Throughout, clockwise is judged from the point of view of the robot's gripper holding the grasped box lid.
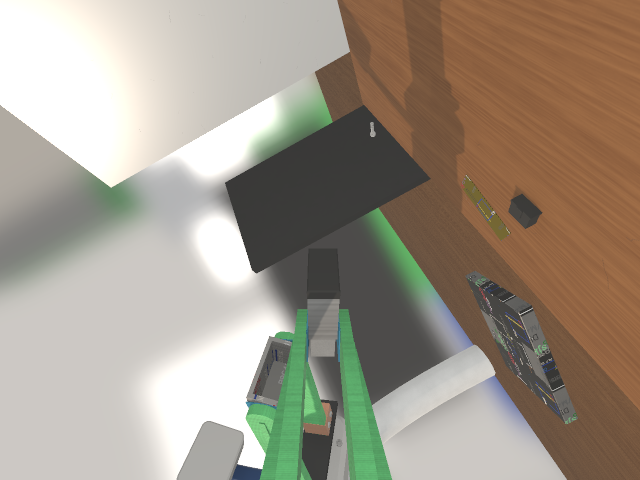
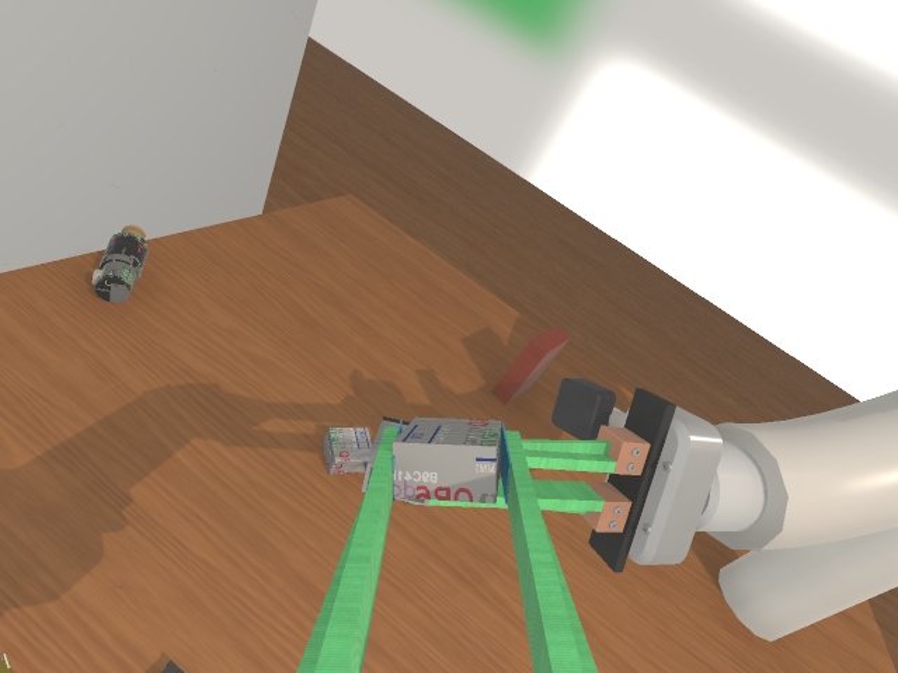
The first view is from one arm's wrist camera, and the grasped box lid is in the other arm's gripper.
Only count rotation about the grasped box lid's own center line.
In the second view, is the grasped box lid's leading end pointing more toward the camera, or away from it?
Away
